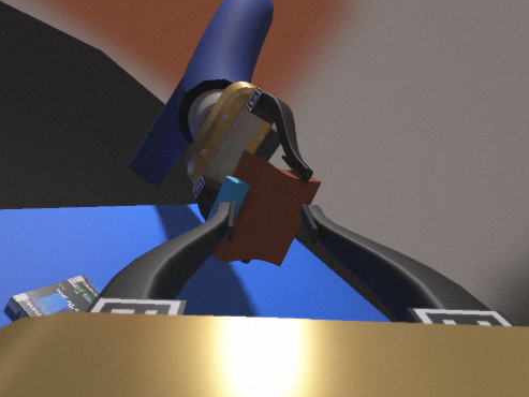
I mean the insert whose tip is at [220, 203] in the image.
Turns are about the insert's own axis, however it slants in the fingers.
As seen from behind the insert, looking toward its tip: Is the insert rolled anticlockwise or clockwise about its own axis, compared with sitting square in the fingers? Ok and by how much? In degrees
clockwise, 12°
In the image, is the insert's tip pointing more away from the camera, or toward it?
toward
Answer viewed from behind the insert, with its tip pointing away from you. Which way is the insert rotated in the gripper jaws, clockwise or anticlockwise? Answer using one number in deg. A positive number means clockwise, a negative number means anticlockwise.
12
